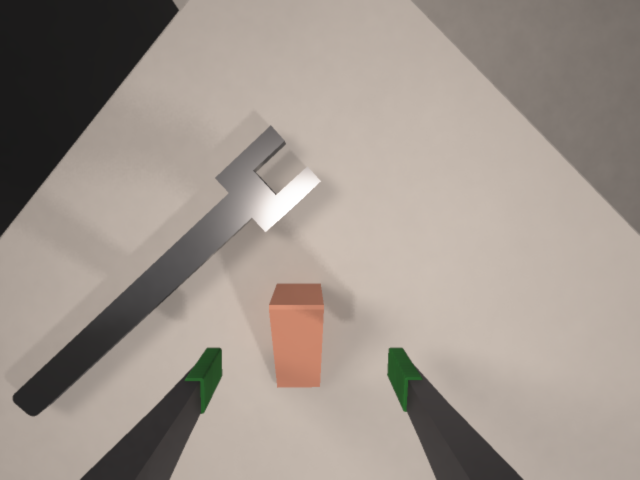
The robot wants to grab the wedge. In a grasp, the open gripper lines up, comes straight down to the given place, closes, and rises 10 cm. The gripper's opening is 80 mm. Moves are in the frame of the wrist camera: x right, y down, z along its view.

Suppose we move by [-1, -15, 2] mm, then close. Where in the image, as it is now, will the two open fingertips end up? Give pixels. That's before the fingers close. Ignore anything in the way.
[221, 330] and [385, 330]

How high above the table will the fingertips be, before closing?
20 mm

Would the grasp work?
Yes.

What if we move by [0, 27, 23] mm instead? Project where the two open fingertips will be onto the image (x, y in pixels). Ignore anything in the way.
[235, 395] and [378, 394]

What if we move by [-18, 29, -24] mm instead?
[160, 457] and [357, 454]
